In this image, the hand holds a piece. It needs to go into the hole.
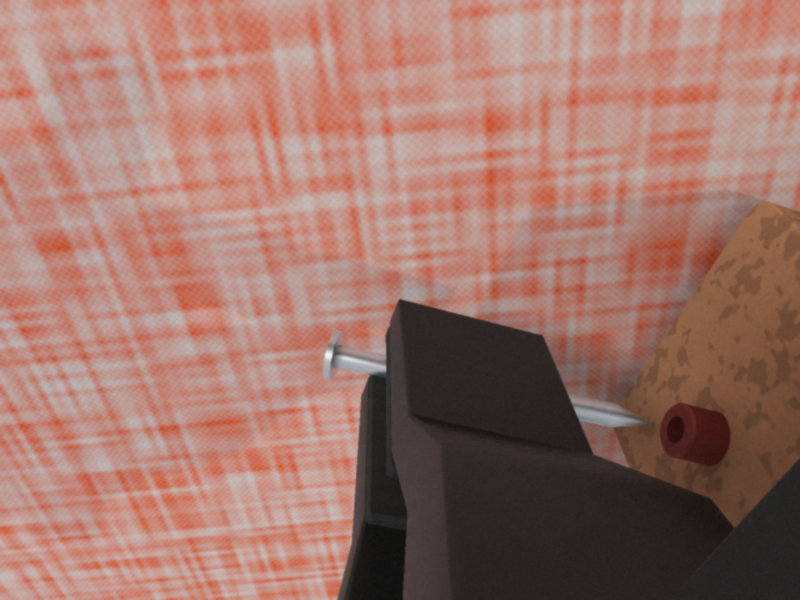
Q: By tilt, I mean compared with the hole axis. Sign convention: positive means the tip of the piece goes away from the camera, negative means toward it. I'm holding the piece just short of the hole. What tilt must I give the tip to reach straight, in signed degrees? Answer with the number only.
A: 17
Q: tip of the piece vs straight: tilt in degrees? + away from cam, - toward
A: -17°
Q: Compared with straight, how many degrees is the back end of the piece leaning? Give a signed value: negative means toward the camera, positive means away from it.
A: +17°
